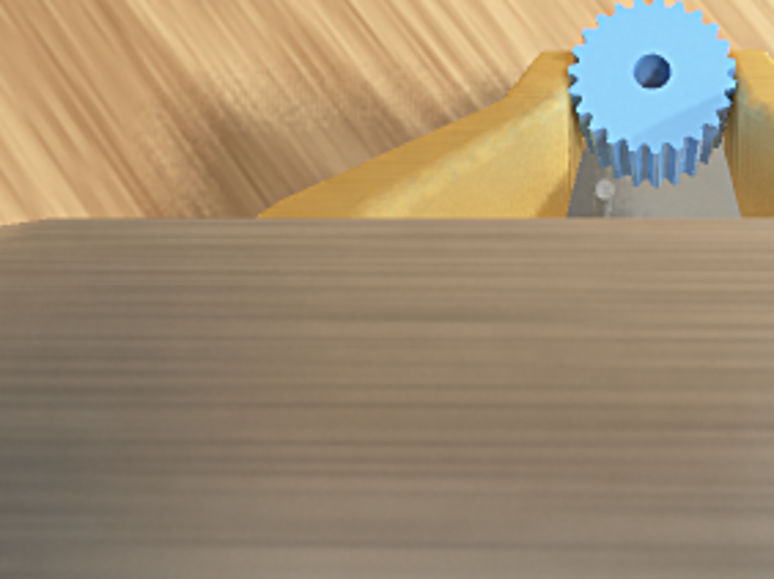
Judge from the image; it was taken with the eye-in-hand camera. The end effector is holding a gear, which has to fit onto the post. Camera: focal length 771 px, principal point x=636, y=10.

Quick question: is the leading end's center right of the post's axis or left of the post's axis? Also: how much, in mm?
right, 6.3 mm

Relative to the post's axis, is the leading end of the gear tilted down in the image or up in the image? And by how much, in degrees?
up, 0.9°

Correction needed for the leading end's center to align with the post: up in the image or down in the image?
up

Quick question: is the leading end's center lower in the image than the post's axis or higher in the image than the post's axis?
lower

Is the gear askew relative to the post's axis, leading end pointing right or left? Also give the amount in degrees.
right, 6.1°

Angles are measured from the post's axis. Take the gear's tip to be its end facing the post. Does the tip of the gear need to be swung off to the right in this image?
No.

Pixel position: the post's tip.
x=604, y=189

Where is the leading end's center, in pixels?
x=652, y=116

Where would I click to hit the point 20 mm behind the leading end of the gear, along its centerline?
x=652, y=78

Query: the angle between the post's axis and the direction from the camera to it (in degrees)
14.8°

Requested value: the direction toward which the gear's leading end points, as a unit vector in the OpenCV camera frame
[0.02, 0.45, 0.89]

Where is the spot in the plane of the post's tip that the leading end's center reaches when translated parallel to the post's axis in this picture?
x=628, y=198

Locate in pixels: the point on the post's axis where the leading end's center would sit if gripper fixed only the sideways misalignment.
x=620, y=103

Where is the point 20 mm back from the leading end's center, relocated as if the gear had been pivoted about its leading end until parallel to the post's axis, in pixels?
x=664, y=76

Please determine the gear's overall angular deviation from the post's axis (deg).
6.2°
